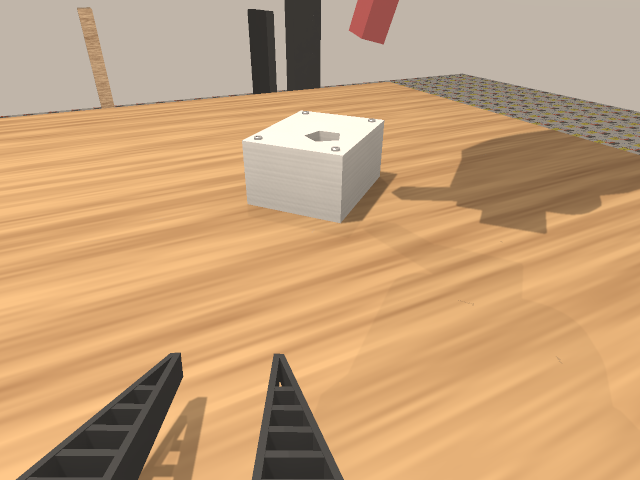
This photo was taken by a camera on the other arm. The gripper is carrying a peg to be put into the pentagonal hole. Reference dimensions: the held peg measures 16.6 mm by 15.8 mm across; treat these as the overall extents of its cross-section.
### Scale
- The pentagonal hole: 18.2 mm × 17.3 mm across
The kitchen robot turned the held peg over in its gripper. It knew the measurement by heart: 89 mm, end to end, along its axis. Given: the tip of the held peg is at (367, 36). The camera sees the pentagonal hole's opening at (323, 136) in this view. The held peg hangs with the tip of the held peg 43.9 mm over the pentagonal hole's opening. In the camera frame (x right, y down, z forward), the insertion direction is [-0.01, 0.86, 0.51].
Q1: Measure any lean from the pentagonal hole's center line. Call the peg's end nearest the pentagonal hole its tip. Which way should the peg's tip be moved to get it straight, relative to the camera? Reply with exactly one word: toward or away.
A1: toward
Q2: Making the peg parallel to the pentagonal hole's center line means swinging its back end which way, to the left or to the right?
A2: left
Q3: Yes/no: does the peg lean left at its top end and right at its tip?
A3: no
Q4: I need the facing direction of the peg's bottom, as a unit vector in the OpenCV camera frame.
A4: [-0.27, 0.76, 0.59]
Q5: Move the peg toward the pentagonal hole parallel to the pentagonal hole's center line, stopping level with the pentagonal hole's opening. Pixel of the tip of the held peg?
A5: (362, 137)
